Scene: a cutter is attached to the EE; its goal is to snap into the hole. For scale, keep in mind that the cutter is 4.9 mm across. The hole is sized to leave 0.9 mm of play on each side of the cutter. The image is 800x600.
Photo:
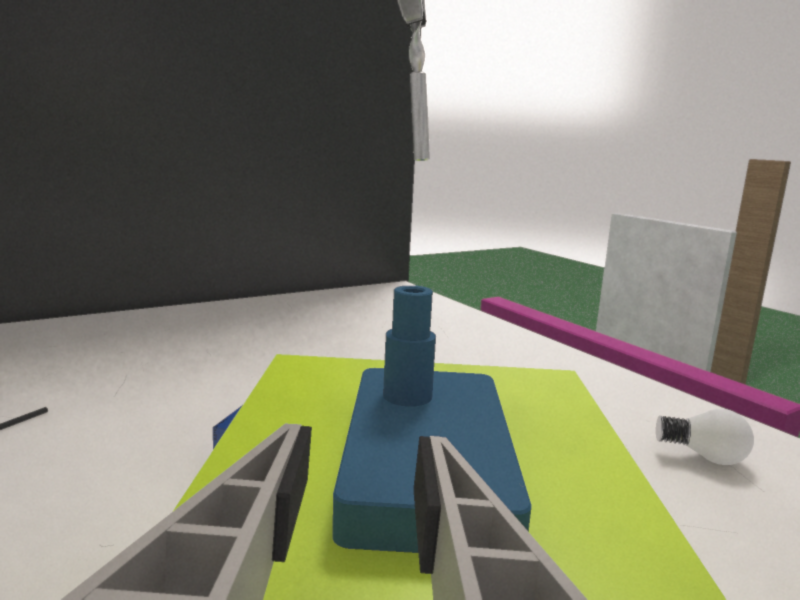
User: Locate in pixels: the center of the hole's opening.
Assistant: (413, 289)
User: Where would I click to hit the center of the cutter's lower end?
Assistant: (422, 160)
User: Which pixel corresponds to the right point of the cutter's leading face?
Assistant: (428, 160)
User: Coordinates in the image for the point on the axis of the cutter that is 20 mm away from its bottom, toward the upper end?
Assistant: (418, 92)
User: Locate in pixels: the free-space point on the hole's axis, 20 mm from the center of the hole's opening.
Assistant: (416, 228)
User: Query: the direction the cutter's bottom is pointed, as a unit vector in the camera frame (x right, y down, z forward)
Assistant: [0.06, 0.98, 0.19]
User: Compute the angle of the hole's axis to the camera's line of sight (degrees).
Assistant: 76
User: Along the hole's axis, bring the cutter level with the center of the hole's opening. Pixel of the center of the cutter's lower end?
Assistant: (415, 290)
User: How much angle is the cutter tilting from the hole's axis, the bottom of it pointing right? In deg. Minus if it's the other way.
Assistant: 6
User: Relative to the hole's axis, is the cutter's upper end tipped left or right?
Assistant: Left
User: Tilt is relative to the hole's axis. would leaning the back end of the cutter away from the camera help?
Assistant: no
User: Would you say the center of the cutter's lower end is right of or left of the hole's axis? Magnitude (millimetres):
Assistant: 0.6 mm right
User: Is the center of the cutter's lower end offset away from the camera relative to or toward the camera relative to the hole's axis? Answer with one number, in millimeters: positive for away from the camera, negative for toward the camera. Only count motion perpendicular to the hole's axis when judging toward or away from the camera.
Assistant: -0.6
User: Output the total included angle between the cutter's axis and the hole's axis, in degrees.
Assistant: 7
